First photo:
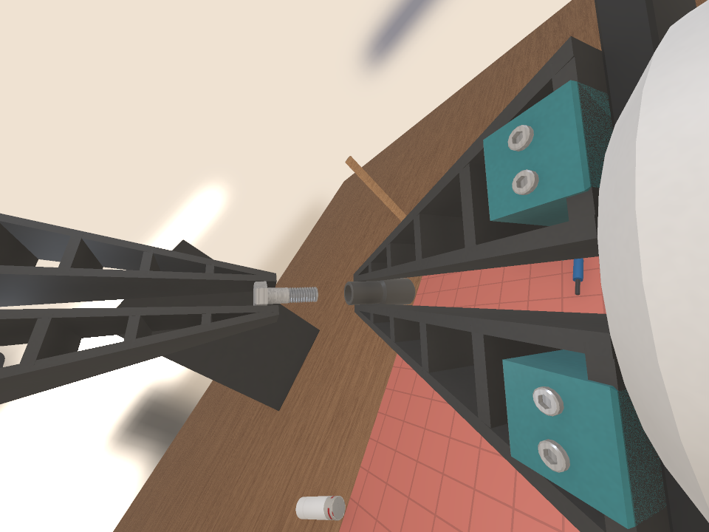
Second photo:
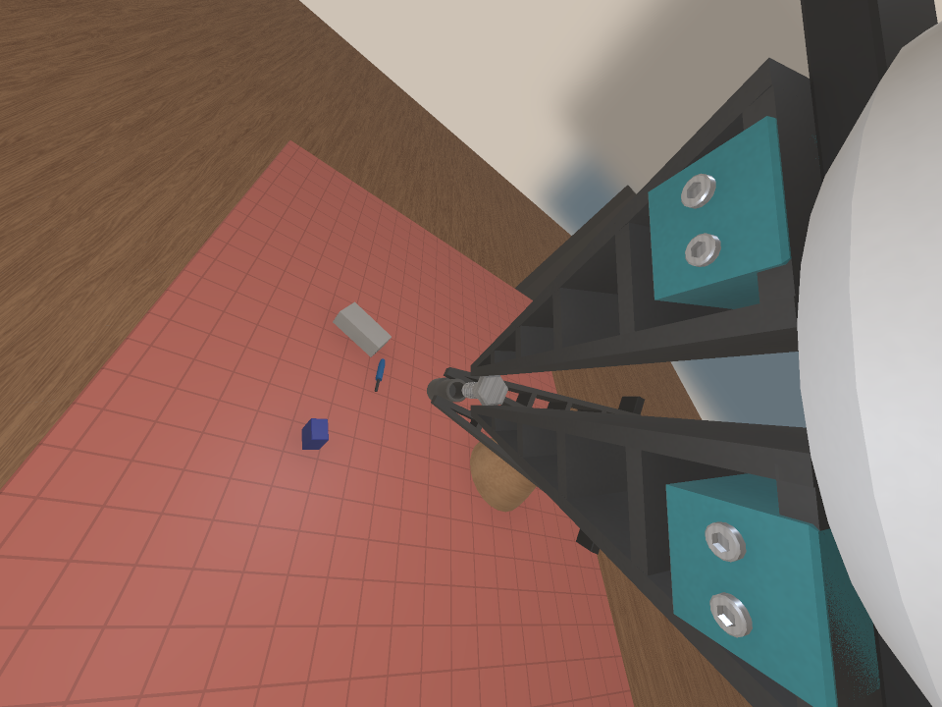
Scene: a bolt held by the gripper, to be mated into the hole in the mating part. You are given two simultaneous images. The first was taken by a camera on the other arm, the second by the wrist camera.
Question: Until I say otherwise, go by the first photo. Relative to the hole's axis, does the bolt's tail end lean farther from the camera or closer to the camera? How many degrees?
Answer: 0°

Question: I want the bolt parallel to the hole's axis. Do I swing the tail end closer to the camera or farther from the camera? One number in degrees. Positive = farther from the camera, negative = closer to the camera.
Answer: 0
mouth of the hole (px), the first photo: (348, 293)
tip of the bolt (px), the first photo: (316, 294)
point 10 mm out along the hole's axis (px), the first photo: (330, 293)
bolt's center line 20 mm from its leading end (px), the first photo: (276, 295)
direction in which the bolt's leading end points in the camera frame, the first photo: [0.91, 0.01, 0.41]
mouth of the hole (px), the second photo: (457, 390)
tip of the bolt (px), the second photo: (468, 390)
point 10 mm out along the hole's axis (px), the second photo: (463, 390)
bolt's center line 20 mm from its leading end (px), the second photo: (484, 390)
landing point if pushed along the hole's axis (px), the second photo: (457, 390)
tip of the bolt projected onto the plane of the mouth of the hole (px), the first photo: (348, 293)
